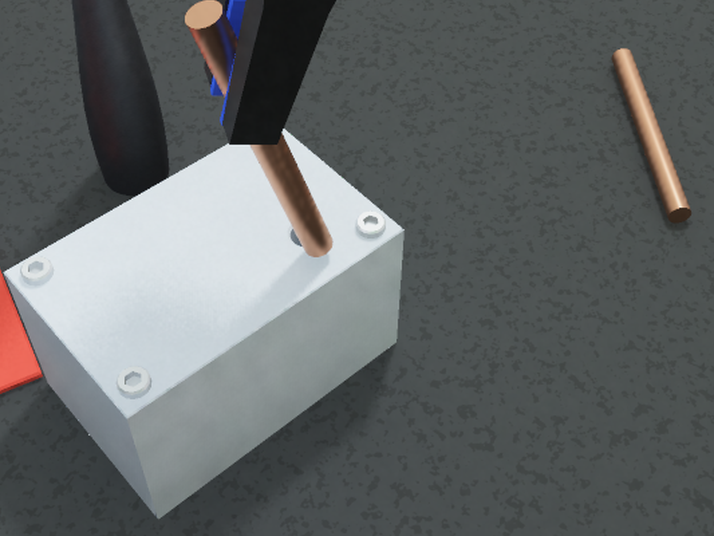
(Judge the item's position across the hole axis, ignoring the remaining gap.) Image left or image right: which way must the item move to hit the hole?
Image left

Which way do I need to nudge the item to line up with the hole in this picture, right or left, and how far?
Left, 2.8 mm

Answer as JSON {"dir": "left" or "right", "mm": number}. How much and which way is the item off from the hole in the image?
{"dir": "right", "mm": 2.8}

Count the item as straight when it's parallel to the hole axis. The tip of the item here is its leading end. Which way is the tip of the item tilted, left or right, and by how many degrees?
Right, 15 degrees

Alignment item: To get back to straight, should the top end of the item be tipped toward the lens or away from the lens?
The top end should be tipped 4° away from the lens.

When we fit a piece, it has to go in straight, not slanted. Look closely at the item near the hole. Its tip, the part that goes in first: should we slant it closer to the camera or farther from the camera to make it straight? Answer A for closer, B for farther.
A

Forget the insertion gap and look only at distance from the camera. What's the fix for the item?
Move it away from the camera.

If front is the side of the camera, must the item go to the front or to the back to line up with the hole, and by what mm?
To the back, 6.0 mm.
